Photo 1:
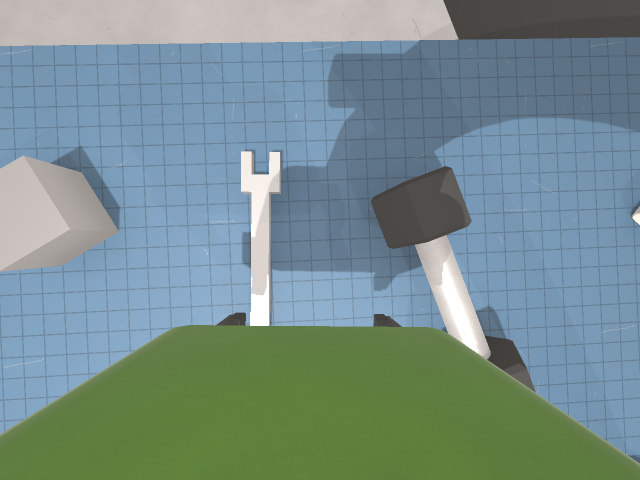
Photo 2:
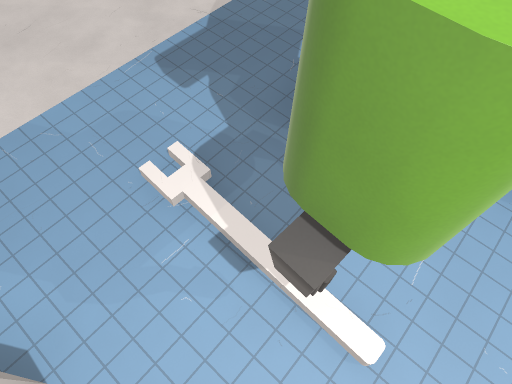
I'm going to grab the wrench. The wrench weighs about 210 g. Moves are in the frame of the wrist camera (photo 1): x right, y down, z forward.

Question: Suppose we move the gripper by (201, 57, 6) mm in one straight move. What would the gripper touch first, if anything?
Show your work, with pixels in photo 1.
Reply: Path of the gripper's tip: (310, 322) to (586, 398)
Height above the table: 45 mm to 47 mm
After 82 mm, a finger hits the dumbbell at (508, 367).
Answer: The dumbbell
